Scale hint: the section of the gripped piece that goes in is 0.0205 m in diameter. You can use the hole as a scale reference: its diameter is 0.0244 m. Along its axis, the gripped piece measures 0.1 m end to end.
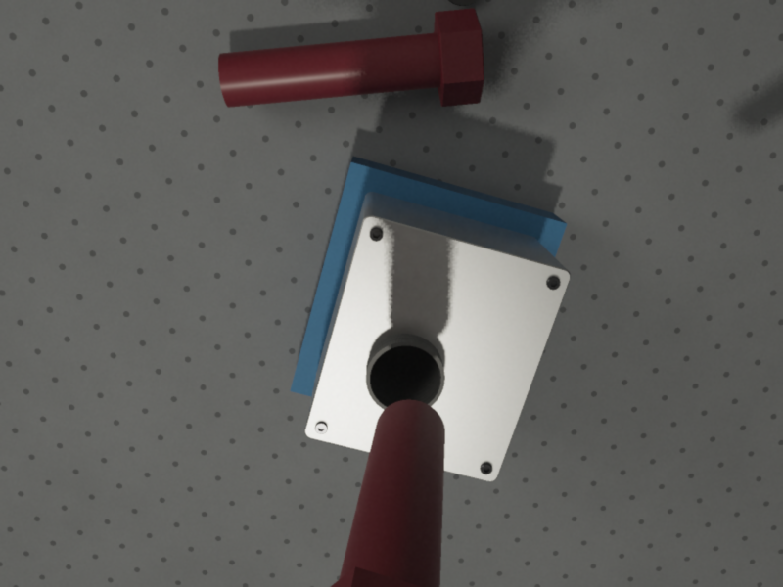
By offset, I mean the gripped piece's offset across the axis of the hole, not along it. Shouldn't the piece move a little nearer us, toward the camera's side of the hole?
Yes
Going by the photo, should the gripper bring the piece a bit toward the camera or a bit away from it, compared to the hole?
A bit toward the camera, 1 mm.
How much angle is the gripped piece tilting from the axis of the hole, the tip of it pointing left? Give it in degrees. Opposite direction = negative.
-6.1
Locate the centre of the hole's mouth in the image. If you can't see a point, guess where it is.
(405, 379)
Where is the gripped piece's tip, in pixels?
(410, 432)
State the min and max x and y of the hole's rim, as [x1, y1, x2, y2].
[370, 346, 441, 411]
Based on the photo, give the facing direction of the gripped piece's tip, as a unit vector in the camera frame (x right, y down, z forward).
[0.09, -0.28, 0.96]
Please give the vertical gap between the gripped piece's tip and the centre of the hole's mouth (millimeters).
37 mm
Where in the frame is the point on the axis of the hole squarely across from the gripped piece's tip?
(410, 429)
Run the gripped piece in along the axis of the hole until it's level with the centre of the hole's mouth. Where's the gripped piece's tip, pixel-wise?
(405, 381)
